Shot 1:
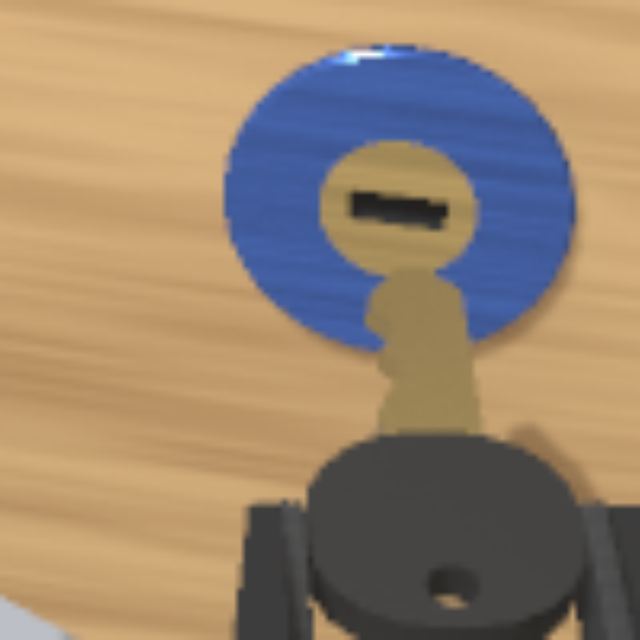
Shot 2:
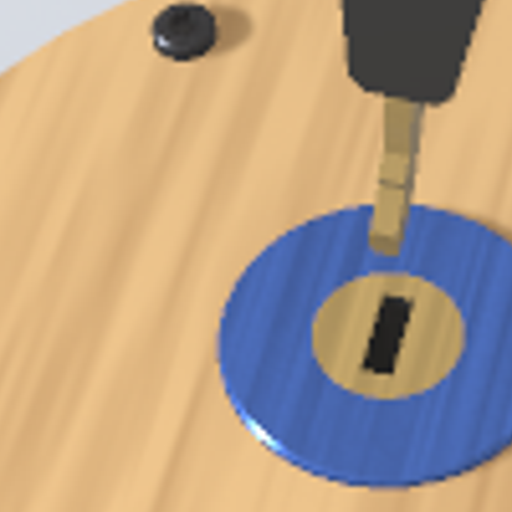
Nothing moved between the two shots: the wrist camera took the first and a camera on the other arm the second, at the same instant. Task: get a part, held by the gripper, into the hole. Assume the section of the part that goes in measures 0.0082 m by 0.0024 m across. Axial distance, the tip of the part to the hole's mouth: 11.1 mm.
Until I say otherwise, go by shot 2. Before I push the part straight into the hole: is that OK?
No. Swing the part's rear end 8° to the left and 9° toward the viewer, pivoting on its tip. Move the part 1.8 mm toward the viewer. Then push it straight in.
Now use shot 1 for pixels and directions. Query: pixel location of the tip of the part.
(408, 278)
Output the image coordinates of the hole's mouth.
(397, 210)
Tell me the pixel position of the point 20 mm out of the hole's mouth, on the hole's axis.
(375, 333)
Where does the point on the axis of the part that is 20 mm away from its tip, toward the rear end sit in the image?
(429, 436)
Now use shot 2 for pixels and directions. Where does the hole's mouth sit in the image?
(387, 334)
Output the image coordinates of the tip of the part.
(387, 245)
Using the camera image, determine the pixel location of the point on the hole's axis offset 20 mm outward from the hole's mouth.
(378, 200)
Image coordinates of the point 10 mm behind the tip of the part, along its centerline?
(397, 163)
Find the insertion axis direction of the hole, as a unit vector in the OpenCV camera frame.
[0.09, 0.69, 0.72]
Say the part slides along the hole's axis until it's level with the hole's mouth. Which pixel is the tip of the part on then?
(391, 318)
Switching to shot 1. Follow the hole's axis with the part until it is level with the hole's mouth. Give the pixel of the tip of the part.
(418, 212)
